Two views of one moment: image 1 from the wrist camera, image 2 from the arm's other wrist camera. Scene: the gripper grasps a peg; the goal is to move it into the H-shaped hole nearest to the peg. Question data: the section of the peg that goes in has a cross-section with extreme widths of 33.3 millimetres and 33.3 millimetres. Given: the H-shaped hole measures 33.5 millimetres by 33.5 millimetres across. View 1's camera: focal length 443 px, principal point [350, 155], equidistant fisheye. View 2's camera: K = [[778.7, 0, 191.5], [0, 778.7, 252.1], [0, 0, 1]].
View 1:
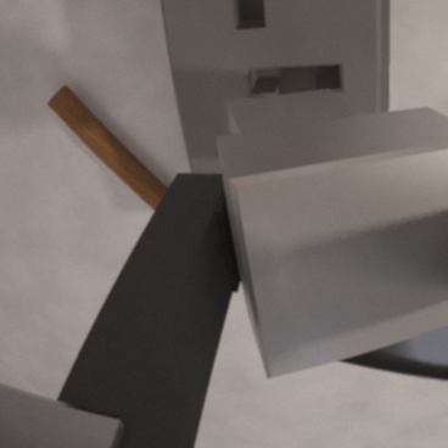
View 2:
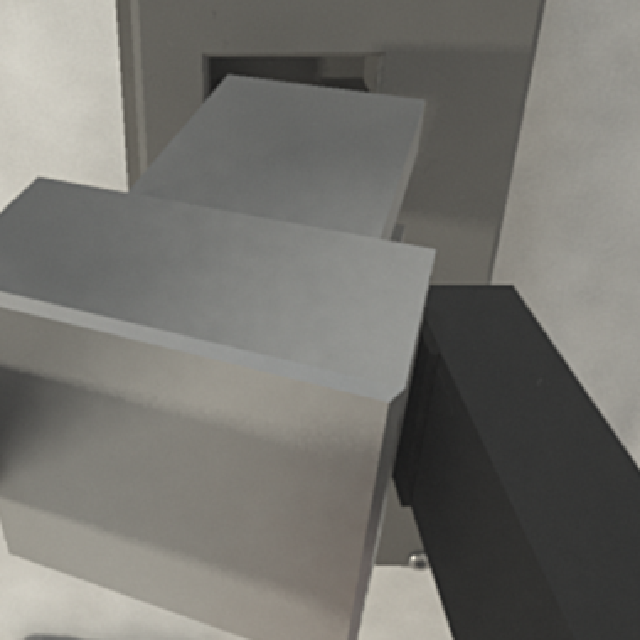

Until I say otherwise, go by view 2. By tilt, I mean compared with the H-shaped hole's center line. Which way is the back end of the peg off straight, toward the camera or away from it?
Away from the camera, by 2°.

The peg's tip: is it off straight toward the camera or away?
Toward, by 2°.

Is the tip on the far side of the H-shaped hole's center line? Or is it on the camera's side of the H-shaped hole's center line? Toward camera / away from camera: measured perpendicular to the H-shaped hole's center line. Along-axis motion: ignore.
camera's side

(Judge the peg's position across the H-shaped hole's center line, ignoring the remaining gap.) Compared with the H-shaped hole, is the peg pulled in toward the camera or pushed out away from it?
Pulled in

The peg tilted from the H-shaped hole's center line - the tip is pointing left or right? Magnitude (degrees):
right, 19°

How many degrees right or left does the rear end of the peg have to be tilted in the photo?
19° right.

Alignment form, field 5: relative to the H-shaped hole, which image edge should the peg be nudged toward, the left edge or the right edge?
Left edge

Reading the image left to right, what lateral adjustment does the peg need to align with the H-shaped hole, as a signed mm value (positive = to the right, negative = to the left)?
-4.1 mm

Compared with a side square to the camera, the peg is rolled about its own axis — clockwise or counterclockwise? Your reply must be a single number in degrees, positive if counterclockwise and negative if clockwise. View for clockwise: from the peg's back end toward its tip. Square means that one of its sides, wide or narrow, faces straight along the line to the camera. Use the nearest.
+19
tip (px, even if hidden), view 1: [282, 143]
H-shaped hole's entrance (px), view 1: [296, 110]
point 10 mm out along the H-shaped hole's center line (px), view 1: [295, 121]
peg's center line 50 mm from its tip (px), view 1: [330, 213]
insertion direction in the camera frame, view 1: [-0.06, -0.48, 0.87]
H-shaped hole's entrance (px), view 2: [289, 138]
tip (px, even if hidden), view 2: [317, 171]
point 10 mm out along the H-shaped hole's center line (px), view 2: [292, 157]
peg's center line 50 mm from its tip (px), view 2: [226, 351]
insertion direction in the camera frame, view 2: [0.06, -0.49, 0.87]
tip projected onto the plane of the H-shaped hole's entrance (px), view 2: [308, 129]
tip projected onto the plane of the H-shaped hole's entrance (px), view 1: [287, 116]

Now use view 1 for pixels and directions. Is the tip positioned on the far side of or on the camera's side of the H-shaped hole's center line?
far side

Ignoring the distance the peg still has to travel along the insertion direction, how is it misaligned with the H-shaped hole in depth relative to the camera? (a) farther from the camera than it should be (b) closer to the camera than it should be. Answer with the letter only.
a

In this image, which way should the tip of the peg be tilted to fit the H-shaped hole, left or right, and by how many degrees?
Right, 16 degrees

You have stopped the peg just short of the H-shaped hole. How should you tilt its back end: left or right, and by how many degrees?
Left, 16°
